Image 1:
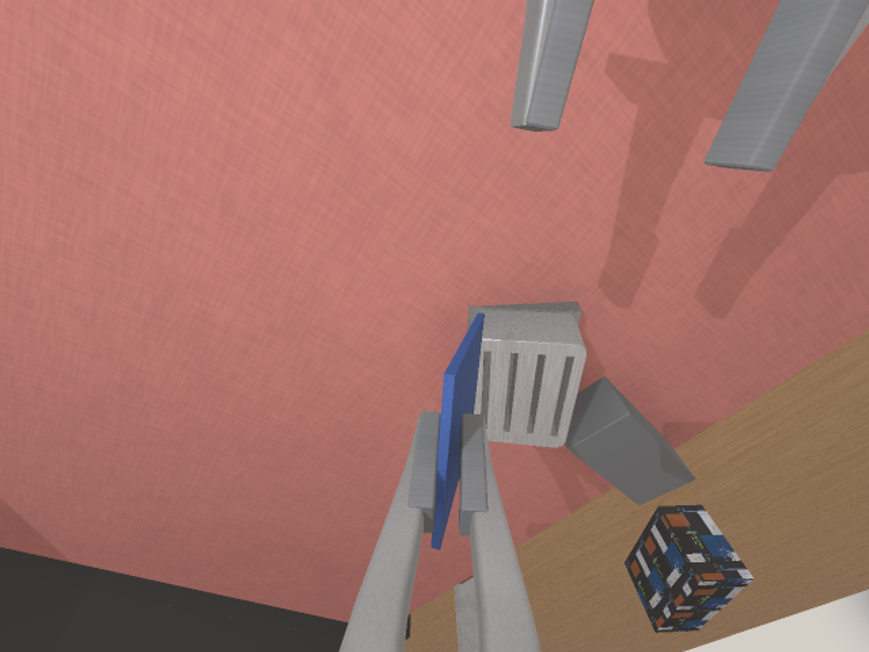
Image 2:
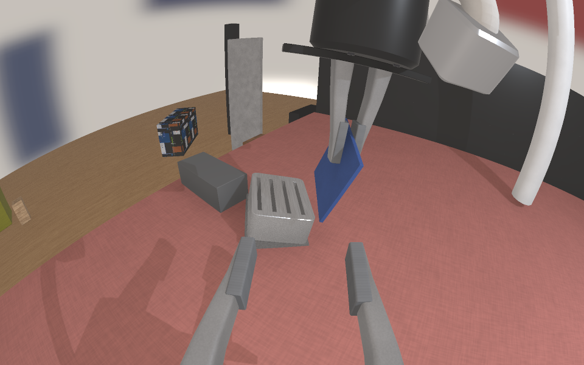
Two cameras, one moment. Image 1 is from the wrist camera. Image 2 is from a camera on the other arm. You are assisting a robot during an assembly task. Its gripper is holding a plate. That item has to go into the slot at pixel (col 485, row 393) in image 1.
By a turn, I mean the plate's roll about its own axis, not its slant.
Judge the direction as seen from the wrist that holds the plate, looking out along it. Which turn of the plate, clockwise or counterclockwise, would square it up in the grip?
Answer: counterclockwise
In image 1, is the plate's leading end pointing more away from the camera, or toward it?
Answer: away
